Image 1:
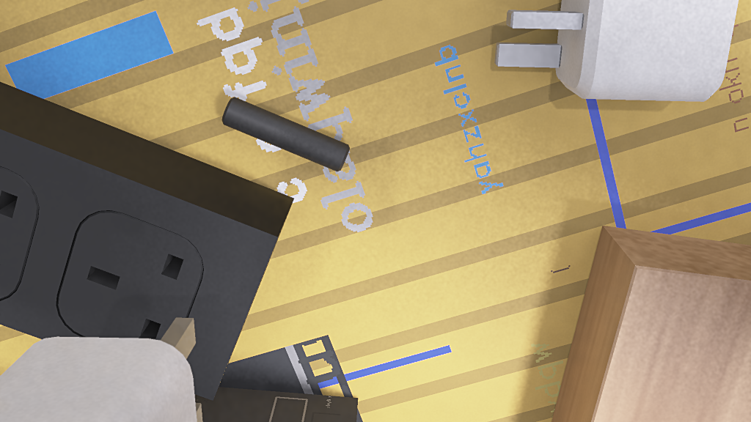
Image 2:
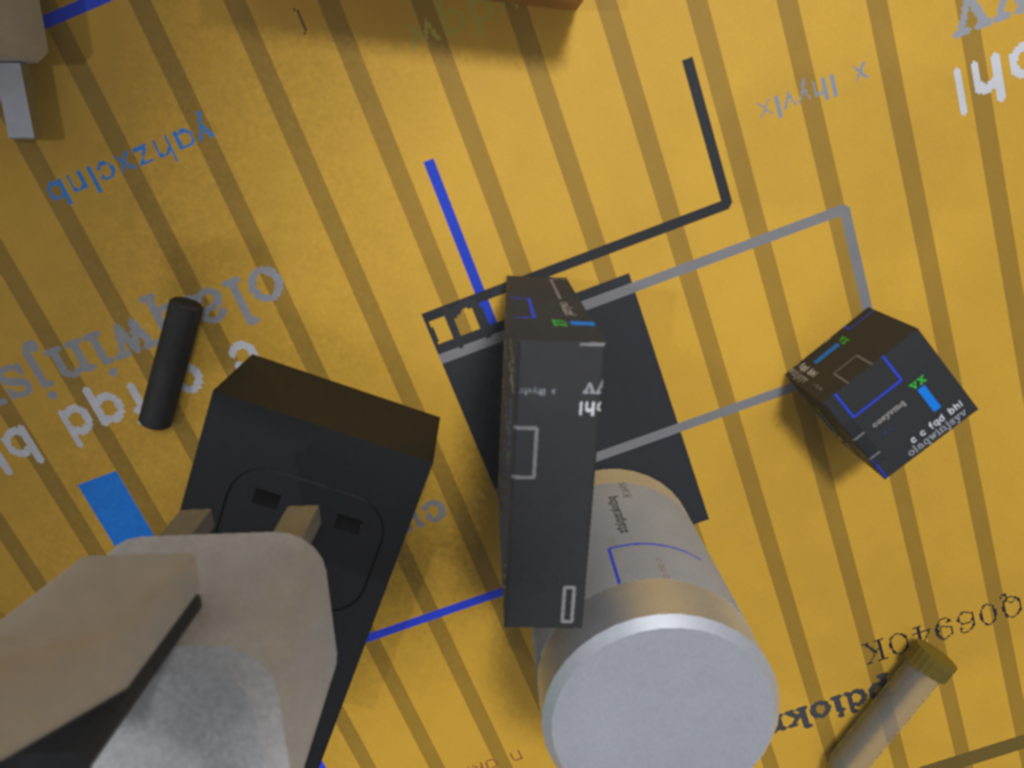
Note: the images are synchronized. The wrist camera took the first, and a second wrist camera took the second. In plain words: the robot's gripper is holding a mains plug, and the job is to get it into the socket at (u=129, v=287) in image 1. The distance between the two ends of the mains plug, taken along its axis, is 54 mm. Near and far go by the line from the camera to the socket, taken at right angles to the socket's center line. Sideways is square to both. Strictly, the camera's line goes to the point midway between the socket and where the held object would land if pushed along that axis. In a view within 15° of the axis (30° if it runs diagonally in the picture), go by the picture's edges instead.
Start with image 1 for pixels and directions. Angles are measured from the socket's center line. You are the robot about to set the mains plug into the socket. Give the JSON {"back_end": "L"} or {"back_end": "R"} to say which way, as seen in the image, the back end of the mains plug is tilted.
{"back_end": "L"}

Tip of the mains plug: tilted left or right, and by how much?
Right by 2°

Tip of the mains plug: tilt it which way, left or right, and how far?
2° to the left

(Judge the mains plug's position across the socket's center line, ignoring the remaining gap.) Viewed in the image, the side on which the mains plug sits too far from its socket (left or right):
Right

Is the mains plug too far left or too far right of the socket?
right

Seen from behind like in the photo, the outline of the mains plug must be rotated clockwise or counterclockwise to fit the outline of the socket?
clockwise

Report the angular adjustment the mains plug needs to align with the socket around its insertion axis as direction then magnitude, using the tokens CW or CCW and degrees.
CW 23
